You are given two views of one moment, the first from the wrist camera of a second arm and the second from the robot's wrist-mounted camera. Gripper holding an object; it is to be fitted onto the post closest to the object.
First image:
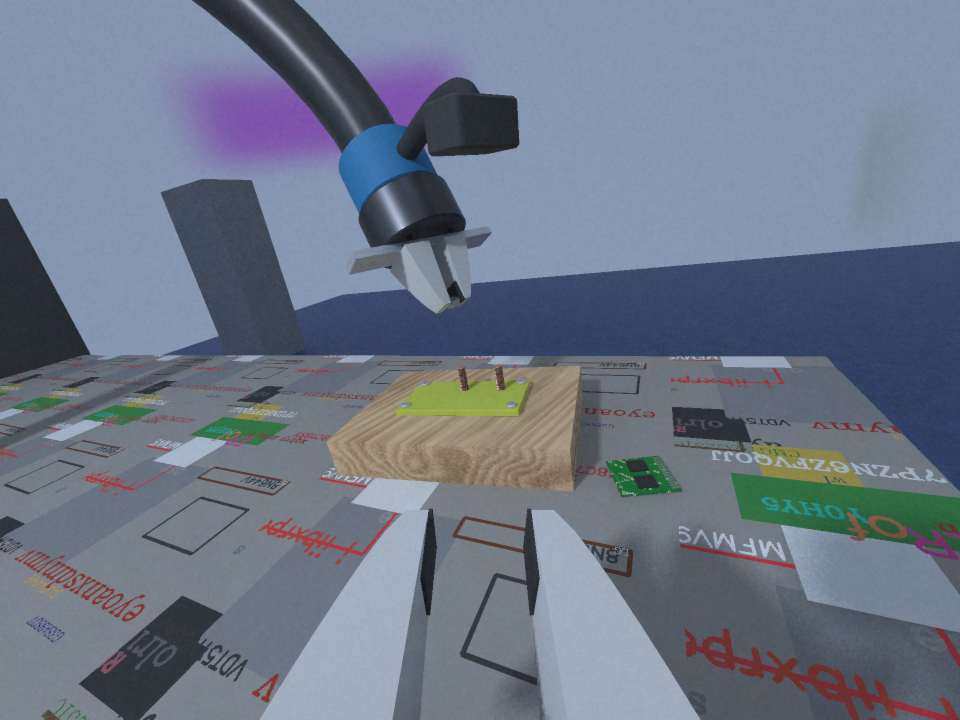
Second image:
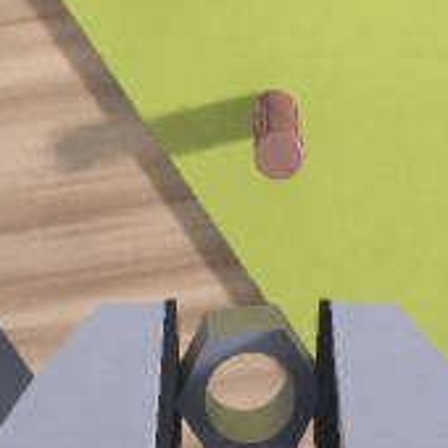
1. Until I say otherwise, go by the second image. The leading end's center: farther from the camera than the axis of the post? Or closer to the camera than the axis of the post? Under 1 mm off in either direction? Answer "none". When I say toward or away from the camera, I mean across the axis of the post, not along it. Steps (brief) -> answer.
The second image: leading end at (245, 367), post at (279, 157)
The first image: leading end at (453, 305), post at (460, 366)
Let g be the gap along the axis, d the offset away from the second image's camera, and s the offset to the right in the second image
s ≈ -4.0 mm
In the second image it looks 15.6 mm out along the axis: 0.33 g + 0.94 d + 0.04 s = 15.6
In the first image it looks 42.5 mm out along the axis: 0.94 g + 0.28 d - 0.21 s = 42.5
Solving: g = 43.9 mm, d = 1.3 mm
=> farther
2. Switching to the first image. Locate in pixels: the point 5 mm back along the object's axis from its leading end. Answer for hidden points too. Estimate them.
(451, 299)
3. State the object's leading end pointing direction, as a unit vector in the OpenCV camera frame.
[0.16, 0.88, 0.45]
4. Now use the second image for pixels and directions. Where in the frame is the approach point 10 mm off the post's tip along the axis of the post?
(281, 188)
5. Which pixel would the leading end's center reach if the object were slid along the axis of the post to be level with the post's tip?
(245, 169)
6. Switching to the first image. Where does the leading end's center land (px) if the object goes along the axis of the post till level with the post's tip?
(463, 364)
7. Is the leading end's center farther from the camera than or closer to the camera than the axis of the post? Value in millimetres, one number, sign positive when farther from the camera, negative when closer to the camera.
3.4
